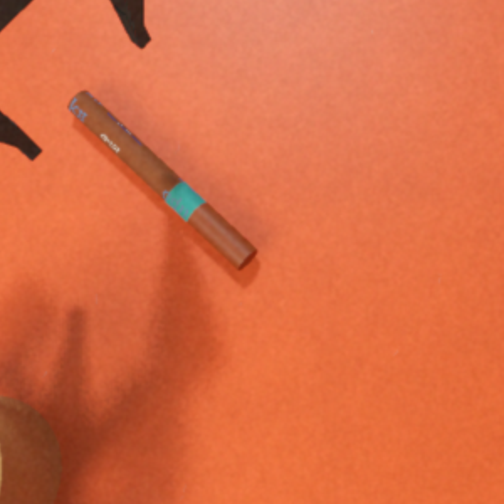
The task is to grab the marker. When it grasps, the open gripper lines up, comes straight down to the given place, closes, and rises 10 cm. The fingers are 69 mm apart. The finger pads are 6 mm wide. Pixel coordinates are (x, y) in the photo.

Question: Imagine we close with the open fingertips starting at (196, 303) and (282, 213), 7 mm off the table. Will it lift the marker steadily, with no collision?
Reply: Yes
